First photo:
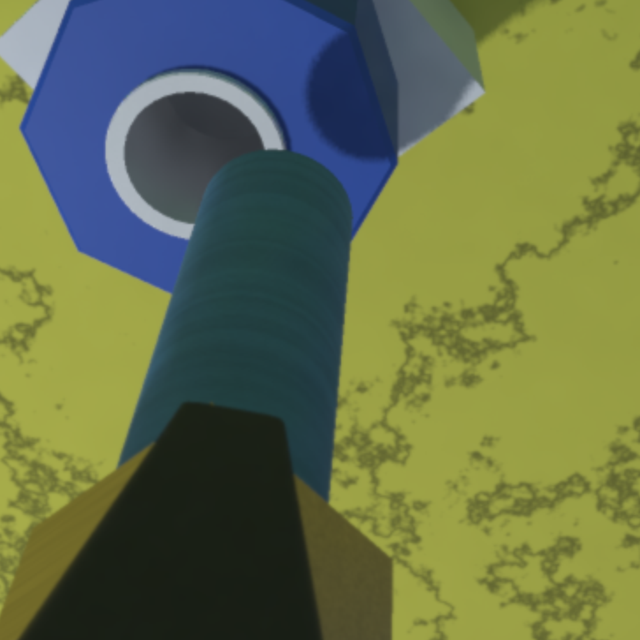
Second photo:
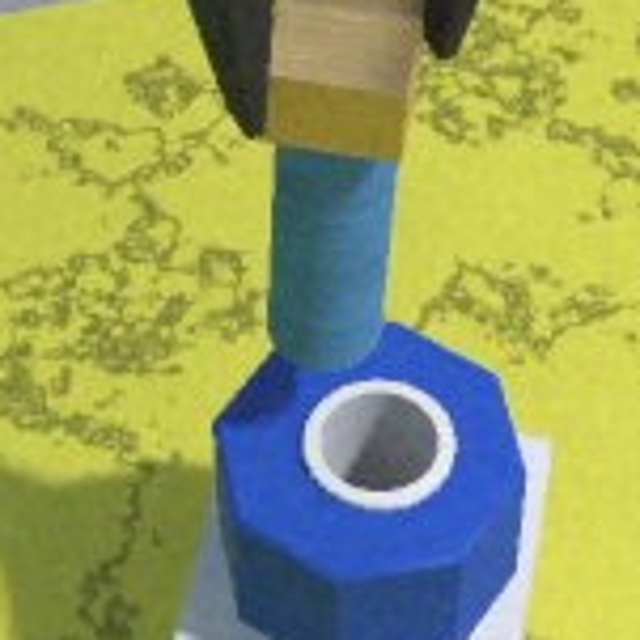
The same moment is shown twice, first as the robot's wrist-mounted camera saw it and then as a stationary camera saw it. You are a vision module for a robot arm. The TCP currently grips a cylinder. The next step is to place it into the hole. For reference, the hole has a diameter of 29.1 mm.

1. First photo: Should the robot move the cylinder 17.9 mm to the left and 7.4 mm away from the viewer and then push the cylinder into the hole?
Not yet. Tilt the cylinder's rear end 3° toward the viewer, pivoting on its tip. Then make that move, and guide it straight in.
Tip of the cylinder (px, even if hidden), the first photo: (277, 212)
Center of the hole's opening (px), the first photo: (195, 160)
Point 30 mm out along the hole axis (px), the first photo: (168, 228)
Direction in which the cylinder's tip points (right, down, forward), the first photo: [0.08, -0.53, 0.84]
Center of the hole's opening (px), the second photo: (379, 441)
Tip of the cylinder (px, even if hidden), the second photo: (323, 330)
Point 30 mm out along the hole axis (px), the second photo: (381, 369)
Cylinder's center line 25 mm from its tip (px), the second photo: (328, 264)
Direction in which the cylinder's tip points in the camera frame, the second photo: [-0.01, 0.62, 0.79]
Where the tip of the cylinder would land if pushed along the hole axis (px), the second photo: (323, 393)
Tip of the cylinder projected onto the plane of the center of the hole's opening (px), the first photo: (290, 154)
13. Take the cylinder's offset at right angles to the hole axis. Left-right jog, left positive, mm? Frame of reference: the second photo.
-13.6 mm
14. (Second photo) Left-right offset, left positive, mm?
13.6 mm
